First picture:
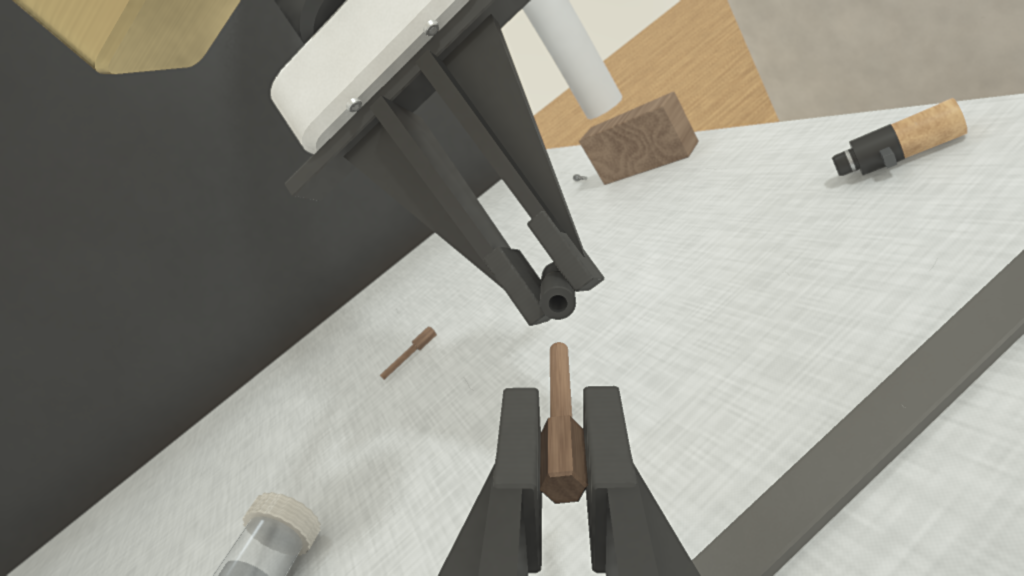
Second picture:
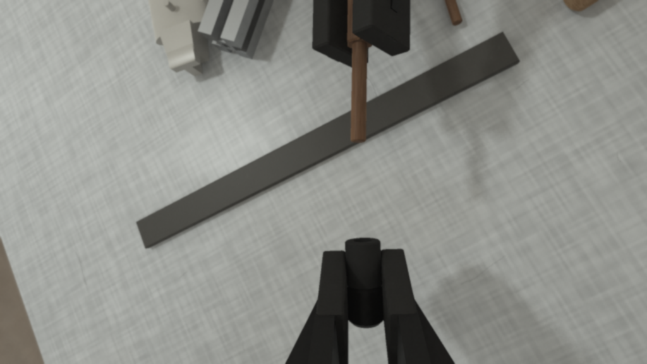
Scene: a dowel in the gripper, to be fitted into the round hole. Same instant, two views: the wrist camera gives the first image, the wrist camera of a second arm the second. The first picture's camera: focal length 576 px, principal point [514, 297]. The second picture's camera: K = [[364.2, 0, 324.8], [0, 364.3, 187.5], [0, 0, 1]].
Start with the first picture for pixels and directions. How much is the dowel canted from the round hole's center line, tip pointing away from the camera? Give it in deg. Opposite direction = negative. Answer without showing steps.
-6

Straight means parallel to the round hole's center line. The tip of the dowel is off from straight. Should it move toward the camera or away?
away
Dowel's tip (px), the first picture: [558, 349]
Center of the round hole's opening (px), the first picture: [557, 303]
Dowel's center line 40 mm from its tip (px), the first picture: [563, 474]
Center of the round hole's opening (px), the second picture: [362, 240]
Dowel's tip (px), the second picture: [358, 141]
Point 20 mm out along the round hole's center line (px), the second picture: [359, 171]
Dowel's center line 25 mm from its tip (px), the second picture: [359, 55]
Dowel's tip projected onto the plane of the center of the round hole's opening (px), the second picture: [362, 240]
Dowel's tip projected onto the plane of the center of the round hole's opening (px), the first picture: [557, 303]

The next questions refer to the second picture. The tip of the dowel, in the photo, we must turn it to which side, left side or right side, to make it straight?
right

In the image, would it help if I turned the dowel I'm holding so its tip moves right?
Yes
